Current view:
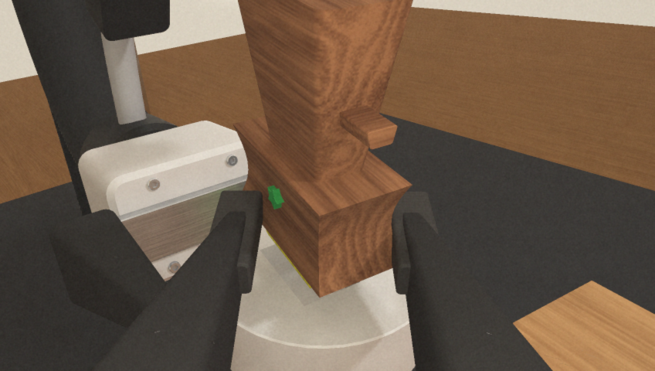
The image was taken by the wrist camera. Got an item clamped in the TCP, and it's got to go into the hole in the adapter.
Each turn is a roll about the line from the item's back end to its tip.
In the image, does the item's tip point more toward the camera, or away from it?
Away
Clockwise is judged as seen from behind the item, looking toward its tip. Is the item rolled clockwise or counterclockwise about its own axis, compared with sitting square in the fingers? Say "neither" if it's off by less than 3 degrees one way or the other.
Counterclockwise
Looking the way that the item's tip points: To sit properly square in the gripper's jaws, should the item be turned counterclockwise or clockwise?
Clockwise
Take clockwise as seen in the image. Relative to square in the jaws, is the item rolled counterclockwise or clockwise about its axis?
Counterclockwise
